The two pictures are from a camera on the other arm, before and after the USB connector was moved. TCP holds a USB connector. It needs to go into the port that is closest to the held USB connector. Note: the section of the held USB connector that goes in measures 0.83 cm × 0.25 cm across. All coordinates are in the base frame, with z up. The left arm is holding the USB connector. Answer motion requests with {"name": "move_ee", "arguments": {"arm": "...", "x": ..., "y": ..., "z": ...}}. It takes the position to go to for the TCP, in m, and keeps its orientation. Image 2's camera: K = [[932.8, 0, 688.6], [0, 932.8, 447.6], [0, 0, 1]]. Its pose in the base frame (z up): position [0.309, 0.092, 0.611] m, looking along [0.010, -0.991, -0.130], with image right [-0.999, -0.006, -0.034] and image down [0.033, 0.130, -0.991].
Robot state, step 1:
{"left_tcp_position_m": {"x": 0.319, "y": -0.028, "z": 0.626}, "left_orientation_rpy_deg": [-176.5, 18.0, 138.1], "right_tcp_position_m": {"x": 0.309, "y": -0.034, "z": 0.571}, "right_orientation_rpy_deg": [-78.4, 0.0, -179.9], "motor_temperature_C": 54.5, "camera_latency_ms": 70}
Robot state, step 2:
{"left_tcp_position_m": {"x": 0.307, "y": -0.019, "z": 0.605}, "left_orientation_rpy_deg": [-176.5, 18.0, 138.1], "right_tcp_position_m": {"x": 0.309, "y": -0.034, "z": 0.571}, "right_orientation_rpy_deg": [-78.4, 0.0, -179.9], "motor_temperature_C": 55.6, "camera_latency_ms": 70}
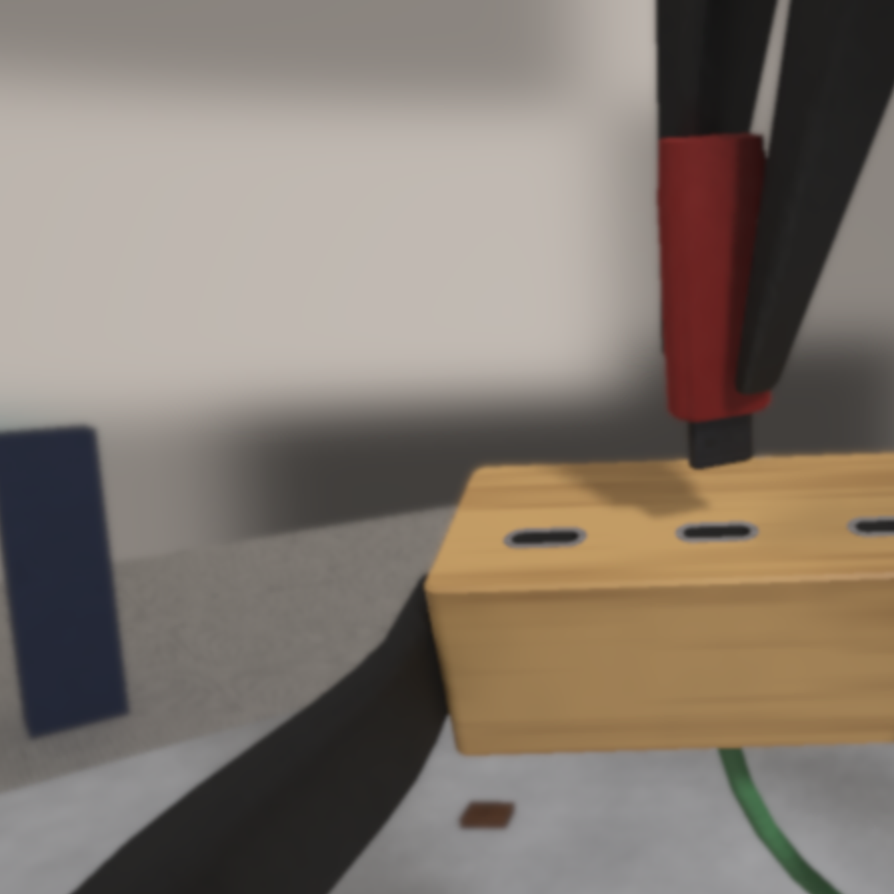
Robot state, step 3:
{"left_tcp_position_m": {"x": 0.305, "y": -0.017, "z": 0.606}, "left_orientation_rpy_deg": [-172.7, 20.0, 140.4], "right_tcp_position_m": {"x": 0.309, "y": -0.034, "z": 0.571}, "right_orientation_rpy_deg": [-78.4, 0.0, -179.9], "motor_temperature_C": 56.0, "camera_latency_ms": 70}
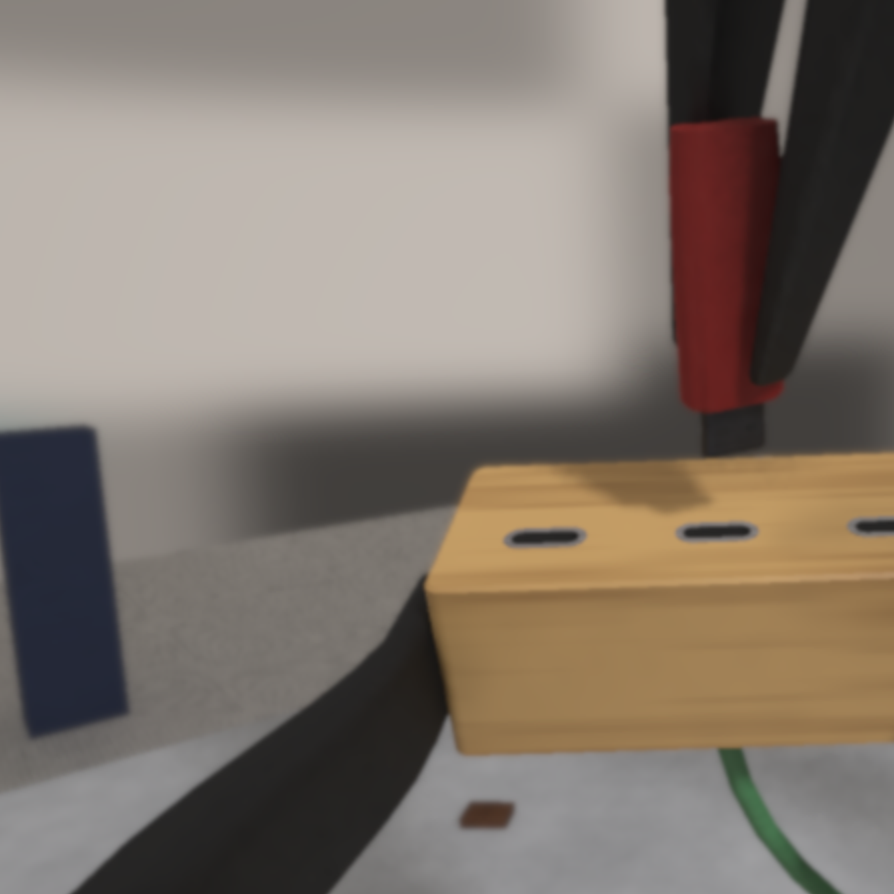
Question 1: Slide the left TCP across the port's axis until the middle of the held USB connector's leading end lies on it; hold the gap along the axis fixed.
{"name": "move_ee", "arguments": {"arm": "left", "x": 0.307, "y": -0.017, "z": 0.606}}
